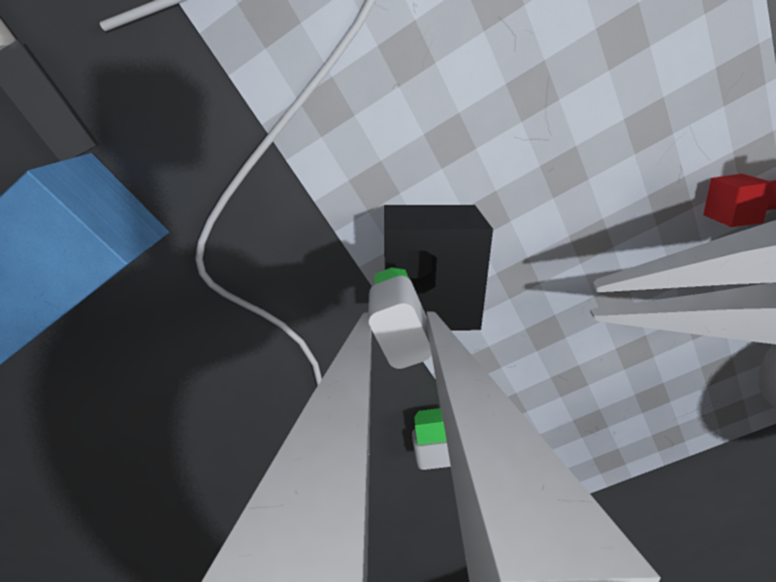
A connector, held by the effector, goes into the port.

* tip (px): (397, 288)
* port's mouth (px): (421, 272)
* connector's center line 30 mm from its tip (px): (400, 324)
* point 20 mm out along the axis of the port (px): (426, 291)
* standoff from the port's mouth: 10.1 mm
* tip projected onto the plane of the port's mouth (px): (396, 279)
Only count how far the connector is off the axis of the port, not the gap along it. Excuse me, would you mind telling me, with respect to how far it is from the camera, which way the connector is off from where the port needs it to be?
Too far from the camera
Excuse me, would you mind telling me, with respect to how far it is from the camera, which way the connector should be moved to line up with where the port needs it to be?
Nearer the camera
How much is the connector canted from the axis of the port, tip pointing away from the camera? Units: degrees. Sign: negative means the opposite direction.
-1
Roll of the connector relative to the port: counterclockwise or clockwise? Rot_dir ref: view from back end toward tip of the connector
counterclockwise
